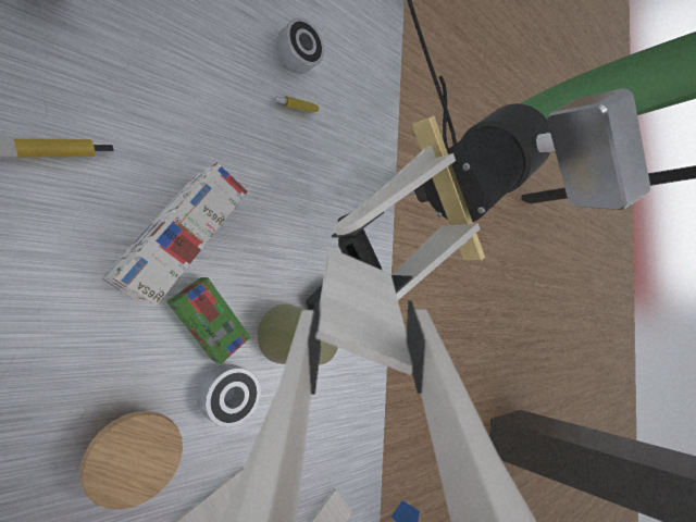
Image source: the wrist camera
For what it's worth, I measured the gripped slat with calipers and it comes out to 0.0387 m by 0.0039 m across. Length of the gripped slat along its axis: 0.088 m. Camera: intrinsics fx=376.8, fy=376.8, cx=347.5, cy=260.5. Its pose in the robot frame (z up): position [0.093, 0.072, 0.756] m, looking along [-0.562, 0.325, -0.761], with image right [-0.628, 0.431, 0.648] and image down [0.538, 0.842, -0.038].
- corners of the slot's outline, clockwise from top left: (344, 246), (352, 243), (380, 299), (372, 303)

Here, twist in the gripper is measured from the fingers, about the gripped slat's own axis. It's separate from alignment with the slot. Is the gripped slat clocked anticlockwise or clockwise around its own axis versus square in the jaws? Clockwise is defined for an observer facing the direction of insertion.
clockwise

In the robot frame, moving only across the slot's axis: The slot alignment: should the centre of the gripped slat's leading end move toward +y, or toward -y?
+y

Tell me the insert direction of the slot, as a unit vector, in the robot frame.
[-0.72, 0.00, -0.70]
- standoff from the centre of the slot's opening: 0.7 mm
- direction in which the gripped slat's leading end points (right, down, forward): [0.00, -0.36, 0.93]
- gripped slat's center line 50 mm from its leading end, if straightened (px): (362, 304)

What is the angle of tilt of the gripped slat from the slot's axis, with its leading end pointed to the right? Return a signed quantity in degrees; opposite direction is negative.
0
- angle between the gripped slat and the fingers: 0°

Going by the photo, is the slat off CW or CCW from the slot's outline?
It's off 40° CCW.

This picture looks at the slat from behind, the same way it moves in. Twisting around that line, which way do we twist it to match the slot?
Clockwise.
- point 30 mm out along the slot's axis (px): (365, 297)
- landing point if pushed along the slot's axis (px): (359, 263)

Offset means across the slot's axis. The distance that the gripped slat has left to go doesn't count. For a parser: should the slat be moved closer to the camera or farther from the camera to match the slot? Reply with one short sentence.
It should be moved farther from the camera.

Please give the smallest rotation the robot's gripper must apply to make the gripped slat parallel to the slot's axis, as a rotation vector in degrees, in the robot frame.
[0, 0, 0]

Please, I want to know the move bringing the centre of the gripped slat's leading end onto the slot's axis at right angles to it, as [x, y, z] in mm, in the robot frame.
[0.6, 6.9, -0.6]
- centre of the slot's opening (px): (362, 274)

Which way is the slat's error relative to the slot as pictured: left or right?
Left

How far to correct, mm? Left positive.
-1.6 mm
